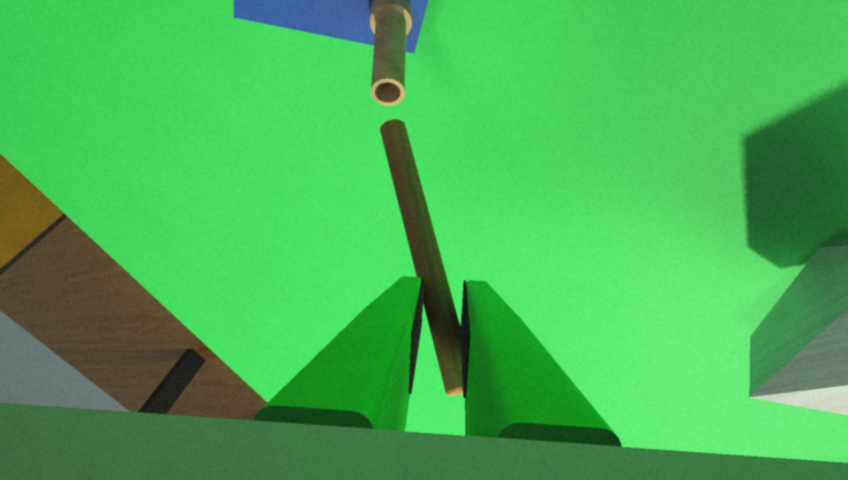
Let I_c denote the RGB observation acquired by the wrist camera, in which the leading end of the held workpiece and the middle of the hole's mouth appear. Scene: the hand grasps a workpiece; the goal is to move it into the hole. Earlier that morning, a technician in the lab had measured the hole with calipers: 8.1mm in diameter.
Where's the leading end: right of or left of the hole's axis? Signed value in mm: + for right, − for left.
2
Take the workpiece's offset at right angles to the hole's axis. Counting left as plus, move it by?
2 mm
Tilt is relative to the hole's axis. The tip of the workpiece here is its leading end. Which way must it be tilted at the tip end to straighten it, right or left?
right
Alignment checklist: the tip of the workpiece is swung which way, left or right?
left
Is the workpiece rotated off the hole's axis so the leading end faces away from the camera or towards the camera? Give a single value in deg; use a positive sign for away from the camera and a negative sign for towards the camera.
-11
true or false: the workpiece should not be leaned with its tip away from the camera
false
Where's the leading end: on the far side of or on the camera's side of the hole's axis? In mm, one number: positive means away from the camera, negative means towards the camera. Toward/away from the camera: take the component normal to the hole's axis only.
-3
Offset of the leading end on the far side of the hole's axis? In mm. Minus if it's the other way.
-3
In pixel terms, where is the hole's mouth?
(387,92)
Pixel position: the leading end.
(392,126)
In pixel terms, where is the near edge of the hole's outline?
(388,82)
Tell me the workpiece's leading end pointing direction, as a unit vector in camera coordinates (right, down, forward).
[-0.23, -0.88, 0.41]
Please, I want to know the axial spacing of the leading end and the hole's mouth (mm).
18 mm
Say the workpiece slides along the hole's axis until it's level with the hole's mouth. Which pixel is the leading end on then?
(393,86)
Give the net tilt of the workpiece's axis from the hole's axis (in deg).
18 deg
